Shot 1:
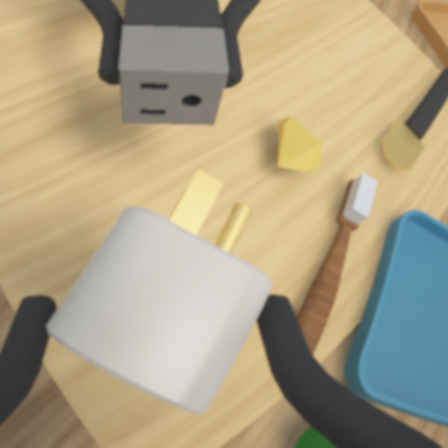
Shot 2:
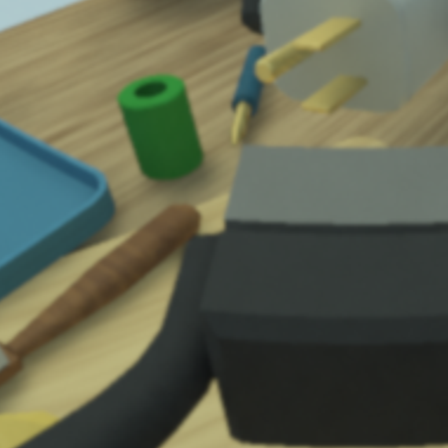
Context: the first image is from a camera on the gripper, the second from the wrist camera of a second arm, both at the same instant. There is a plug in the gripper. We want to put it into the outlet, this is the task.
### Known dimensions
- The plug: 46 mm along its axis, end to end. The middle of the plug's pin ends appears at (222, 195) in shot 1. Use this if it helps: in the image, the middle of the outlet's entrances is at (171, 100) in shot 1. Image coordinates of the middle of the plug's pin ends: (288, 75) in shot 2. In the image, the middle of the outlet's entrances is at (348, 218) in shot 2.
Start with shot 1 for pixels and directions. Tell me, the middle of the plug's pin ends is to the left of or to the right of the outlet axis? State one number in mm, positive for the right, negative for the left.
12

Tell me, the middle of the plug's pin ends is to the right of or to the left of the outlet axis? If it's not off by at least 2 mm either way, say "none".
right

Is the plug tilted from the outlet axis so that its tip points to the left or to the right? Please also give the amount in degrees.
right, 28 deg

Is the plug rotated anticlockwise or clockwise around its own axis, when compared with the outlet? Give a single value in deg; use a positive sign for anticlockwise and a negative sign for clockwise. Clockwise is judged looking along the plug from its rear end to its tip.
-8

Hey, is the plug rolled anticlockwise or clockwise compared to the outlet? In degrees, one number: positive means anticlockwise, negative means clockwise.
-8

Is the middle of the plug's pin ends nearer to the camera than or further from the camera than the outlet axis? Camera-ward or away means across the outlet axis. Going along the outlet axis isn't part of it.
nearer

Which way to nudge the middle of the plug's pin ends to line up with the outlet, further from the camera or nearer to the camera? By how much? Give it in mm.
further, 6 mm
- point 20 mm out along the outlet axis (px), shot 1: (171, 162)
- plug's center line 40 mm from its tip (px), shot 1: (136, 347)
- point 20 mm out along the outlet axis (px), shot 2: (349, 145)
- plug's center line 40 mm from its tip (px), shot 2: (381, 13)
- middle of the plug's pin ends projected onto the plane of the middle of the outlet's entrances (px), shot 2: (268, 178)
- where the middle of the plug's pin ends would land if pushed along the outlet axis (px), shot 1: (214, 86)

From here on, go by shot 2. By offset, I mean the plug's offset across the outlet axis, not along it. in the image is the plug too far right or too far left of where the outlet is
too far left
